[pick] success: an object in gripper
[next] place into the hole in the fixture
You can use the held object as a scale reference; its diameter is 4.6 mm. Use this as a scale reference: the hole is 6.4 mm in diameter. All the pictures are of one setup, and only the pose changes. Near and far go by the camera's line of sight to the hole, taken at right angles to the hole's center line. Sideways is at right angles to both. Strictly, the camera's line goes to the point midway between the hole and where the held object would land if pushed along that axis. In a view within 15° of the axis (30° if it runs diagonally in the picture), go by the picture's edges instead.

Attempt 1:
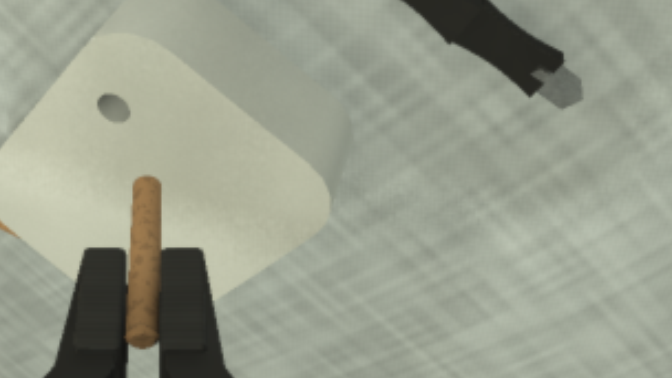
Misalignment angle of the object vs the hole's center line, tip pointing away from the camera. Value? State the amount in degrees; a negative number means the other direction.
10.4

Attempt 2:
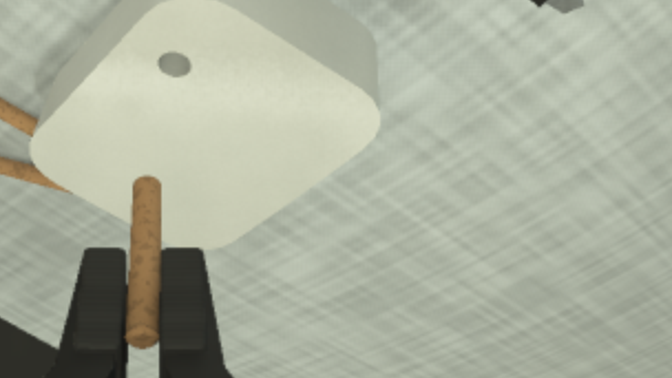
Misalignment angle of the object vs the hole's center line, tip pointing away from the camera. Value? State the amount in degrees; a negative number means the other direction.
10.1
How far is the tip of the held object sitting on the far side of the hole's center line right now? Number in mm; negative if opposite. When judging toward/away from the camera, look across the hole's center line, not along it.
1

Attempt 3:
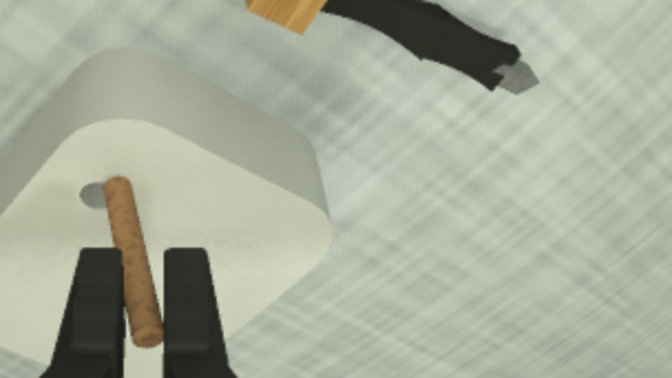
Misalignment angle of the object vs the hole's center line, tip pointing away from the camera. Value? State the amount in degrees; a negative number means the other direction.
1.0
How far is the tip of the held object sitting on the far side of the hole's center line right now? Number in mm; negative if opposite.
-3

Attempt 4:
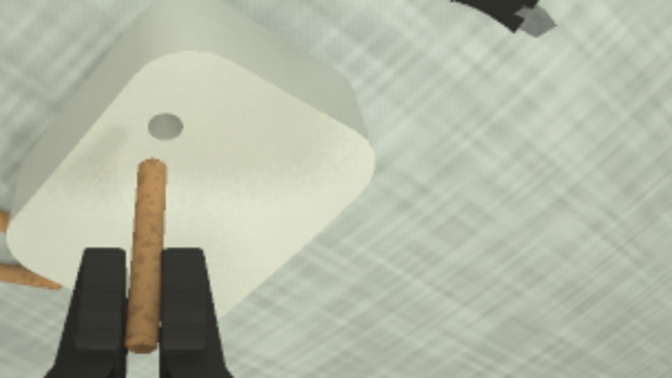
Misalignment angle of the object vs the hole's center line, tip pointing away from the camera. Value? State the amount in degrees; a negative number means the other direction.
-11.5
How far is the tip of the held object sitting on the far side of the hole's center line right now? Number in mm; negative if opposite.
-6

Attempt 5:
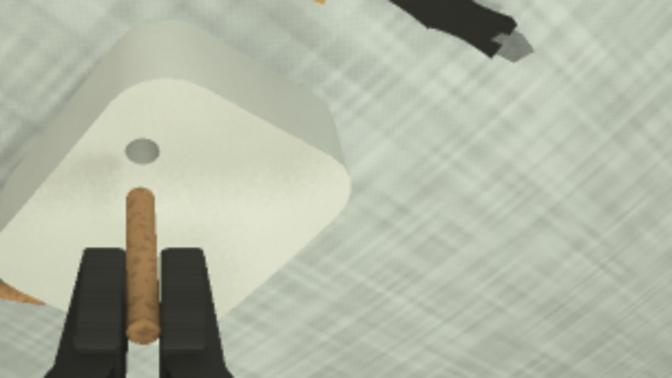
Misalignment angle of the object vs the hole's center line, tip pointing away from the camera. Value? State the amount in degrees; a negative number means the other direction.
6.7
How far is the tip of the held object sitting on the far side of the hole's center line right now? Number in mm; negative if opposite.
-4
